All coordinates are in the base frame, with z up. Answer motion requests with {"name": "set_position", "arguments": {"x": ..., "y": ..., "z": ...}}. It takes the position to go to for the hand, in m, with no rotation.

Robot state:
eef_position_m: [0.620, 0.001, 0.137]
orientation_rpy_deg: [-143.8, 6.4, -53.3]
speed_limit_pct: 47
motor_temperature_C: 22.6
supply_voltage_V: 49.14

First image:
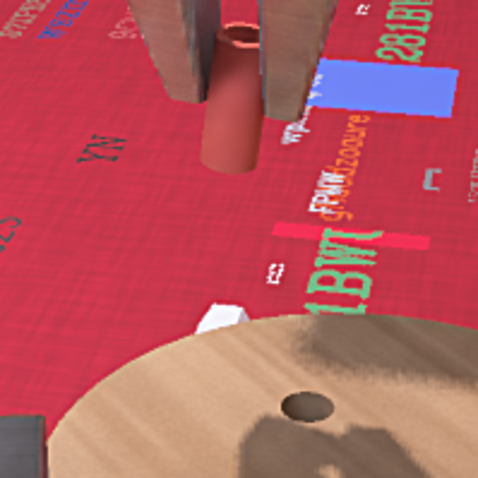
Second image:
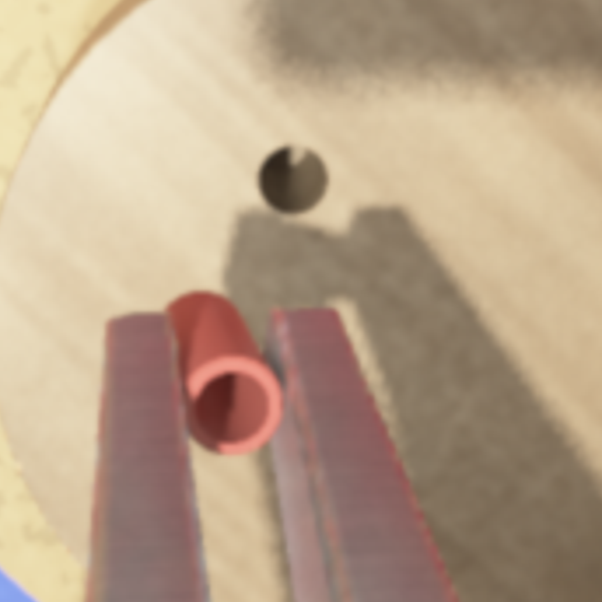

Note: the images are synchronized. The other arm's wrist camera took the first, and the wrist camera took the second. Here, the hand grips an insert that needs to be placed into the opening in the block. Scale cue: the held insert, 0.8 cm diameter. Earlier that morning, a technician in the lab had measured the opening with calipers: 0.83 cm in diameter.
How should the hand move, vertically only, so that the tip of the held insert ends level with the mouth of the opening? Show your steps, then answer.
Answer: Now at [0.620, 0.001, 0.137]
Move by [0.000, 0.000, -0.043]
x: 0.620 + 0.000 = 0.620
y: 0.001 + 0.000 = 0.001
z: 0.137 - 0.043 = 0.094
Answer: {"name": "set_position", "arguments": {"x": 0.620, "y": 0.001, "z": 0.094}}
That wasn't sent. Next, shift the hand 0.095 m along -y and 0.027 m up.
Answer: {"name": "set_position", "arguments": {"x": 0.620, "y": -0.094, "z": 0.164}}
